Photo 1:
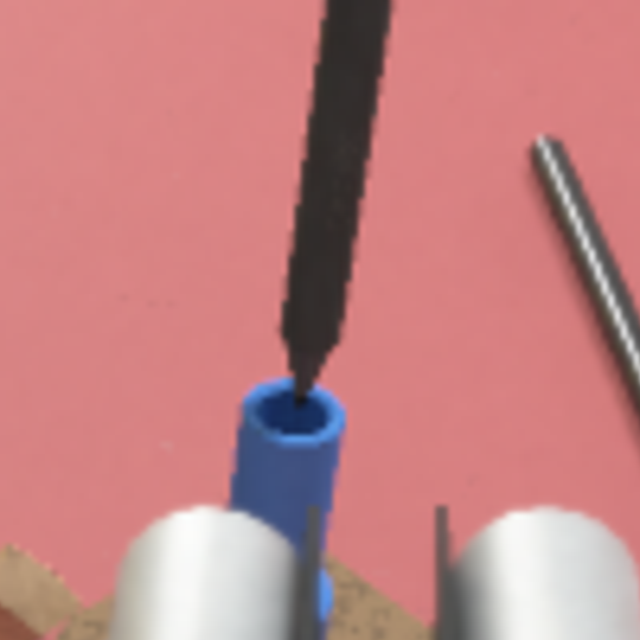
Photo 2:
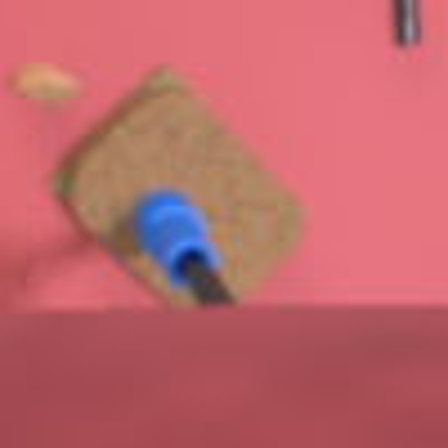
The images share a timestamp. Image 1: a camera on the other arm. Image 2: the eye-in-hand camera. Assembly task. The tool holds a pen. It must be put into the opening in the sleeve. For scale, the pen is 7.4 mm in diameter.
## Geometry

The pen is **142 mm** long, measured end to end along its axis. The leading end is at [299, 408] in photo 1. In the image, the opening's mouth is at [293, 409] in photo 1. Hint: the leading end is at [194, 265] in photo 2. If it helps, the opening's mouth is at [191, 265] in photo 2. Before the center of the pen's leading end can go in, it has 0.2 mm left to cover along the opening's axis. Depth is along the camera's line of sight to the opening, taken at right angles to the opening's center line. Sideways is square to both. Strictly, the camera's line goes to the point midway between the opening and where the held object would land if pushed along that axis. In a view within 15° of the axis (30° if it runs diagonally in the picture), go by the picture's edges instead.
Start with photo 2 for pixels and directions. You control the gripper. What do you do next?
Move the pen 0.6 mm to the left. Then slide it straight in.
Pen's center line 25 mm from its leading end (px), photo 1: [324, 236]
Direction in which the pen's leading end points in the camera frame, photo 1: [-0.13, 0.73, 0.67]
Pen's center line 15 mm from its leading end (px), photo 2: [204, 283]
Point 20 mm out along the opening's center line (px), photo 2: [205, 289]
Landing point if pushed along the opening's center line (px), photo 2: [194, 264]
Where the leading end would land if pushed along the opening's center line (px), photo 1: [299, 409]
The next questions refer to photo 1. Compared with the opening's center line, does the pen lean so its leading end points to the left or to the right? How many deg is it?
0°
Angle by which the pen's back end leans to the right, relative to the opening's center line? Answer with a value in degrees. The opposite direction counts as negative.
0
